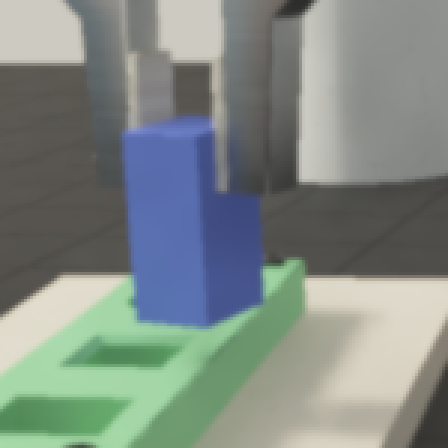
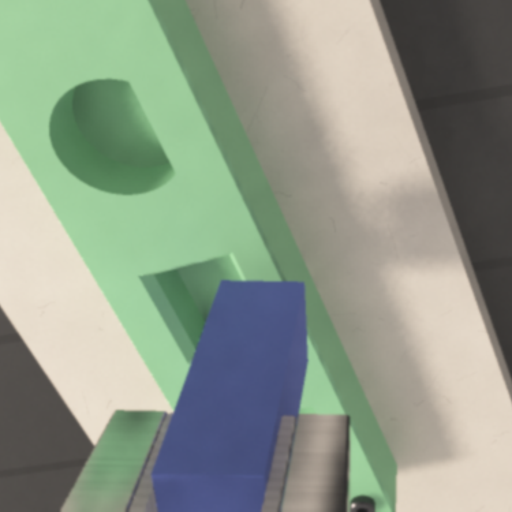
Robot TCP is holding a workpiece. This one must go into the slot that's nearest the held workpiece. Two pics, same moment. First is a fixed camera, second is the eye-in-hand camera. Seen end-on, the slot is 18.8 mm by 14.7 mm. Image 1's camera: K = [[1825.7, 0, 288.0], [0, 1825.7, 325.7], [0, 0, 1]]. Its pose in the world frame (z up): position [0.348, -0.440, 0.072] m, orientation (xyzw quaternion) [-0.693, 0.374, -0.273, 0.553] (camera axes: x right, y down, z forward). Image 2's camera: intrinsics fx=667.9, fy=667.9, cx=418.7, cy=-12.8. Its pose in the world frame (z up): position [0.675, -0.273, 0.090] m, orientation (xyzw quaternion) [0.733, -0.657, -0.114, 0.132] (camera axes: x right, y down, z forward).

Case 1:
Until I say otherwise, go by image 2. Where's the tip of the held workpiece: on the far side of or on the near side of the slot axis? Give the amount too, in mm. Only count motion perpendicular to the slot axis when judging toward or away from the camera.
near side, 8 mm
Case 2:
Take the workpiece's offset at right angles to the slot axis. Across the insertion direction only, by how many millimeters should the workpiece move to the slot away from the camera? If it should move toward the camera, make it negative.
+8 mm
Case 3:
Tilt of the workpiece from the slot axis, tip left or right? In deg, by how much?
0°
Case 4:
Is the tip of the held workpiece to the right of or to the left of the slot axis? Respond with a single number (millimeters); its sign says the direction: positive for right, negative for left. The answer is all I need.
10
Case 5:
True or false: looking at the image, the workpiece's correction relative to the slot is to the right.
False
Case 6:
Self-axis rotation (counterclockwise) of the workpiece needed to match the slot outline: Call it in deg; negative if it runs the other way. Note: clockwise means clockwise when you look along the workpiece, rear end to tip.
18
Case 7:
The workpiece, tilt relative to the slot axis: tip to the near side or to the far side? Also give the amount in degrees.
near side, 1°
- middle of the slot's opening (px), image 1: (128, 350)
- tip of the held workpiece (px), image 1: (201, 312)
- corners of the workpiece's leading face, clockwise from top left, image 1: (136, 321), (195, 296), (264, 303), (207, 329)
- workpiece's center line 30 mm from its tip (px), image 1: (190, 132)
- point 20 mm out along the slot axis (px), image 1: (121, 232)
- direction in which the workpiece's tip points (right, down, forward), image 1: [0.05, 0.97, 0.25]
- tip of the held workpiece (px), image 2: (266, 321)
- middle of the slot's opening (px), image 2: (209, 310)
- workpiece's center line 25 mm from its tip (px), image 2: (226, 473)
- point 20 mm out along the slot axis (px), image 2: (171, 414)
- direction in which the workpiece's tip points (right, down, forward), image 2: [0.00, -0.36, 0.93]
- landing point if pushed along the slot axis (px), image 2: (273, 291)
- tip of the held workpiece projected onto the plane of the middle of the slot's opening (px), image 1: (203, 350)
